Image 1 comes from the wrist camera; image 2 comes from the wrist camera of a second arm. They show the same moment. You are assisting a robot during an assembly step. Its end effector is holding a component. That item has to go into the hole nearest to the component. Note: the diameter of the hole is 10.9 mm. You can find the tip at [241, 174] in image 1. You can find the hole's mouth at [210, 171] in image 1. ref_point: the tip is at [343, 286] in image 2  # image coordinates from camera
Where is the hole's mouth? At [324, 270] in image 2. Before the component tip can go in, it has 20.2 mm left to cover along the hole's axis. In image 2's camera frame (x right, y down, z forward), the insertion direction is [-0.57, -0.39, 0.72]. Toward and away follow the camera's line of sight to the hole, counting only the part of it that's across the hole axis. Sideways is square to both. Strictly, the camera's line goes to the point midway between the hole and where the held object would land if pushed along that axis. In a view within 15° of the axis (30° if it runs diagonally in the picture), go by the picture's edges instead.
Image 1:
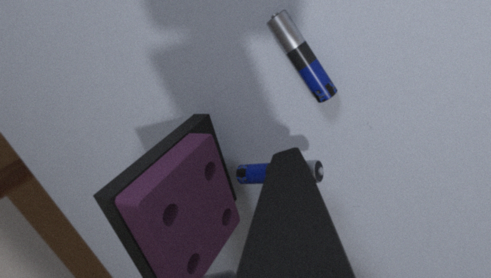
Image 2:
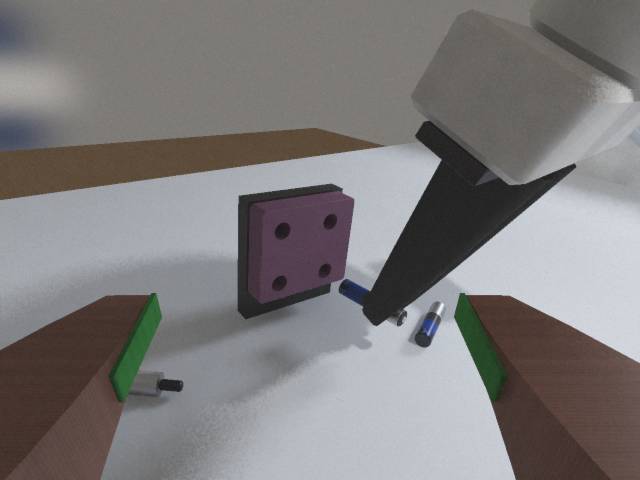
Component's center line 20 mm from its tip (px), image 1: [273, 173]
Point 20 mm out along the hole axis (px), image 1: [240, 174]
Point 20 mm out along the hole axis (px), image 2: [343, 284]
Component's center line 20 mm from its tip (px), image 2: [368, 300]
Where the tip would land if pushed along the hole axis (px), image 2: [324, 272]
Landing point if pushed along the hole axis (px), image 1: [211, 170]
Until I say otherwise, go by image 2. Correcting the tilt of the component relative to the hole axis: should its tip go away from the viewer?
Yes
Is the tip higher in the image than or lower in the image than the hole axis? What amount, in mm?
0.8 mm lower
